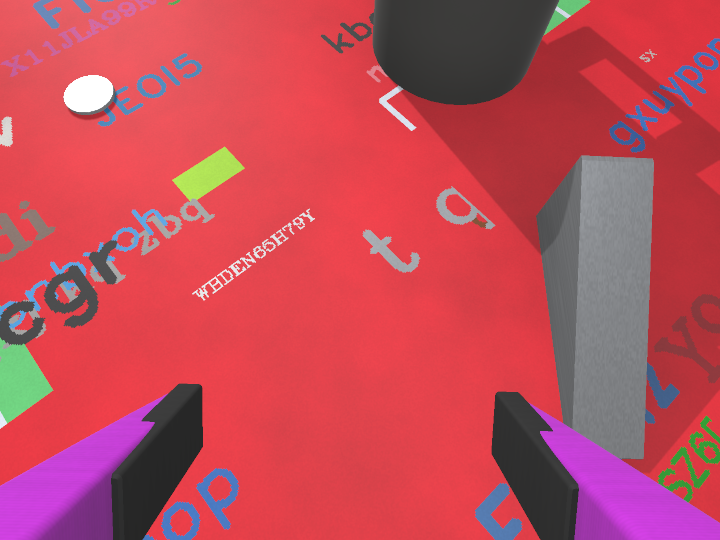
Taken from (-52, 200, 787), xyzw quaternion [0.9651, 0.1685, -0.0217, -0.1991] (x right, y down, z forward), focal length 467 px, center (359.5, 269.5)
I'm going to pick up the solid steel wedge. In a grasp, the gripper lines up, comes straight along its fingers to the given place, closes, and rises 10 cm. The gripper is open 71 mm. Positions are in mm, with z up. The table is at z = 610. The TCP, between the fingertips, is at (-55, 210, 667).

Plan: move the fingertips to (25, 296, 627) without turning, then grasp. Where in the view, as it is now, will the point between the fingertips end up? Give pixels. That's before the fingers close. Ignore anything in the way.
(629, 279)

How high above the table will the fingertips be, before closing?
17 mm

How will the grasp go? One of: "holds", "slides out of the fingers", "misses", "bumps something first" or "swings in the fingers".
holds

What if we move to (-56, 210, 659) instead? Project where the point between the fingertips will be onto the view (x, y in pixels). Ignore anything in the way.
(347, 422)

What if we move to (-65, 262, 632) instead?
(373, 276)

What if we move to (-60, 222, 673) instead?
(345, 364)
